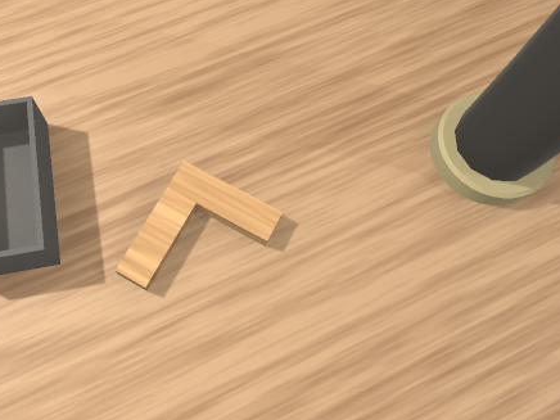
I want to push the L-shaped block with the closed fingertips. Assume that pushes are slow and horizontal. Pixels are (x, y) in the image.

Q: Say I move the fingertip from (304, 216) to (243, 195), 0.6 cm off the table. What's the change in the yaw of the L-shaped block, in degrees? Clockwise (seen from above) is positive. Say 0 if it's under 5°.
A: 0
